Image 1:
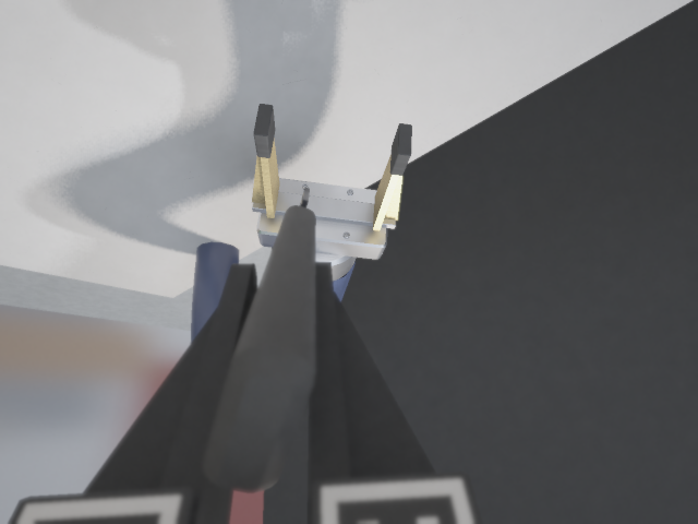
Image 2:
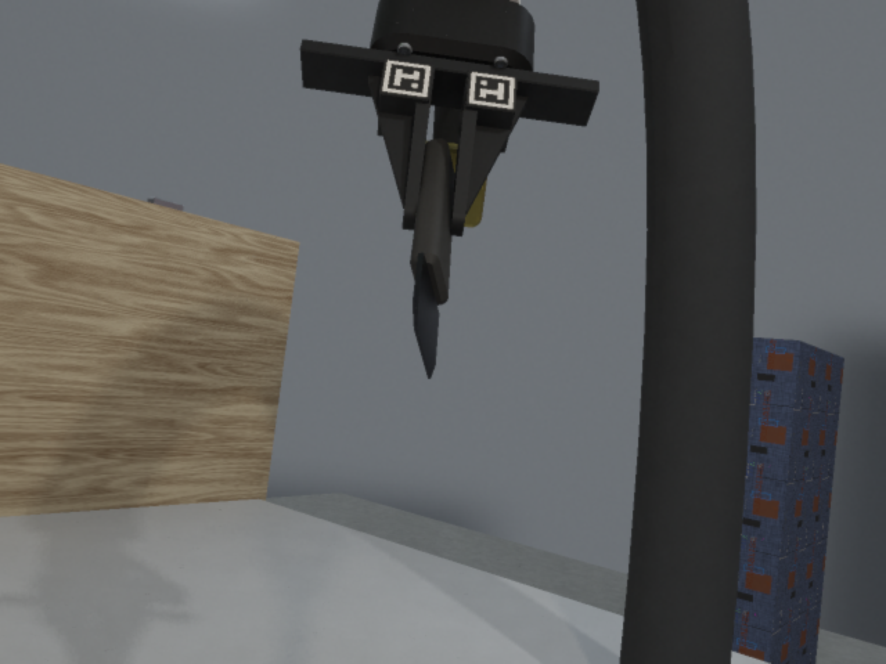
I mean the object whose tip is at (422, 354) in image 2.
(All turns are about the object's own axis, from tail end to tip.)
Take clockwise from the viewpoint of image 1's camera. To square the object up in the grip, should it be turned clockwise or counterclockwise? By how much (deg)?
Counterclockwise, 18 deg
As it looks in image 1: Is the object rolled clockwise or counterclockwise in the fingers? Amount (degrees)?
Clockwise, 18 deg
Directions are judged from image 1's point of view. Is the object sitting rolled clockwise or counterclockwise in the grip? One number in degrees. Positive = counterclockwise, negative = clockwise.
-18
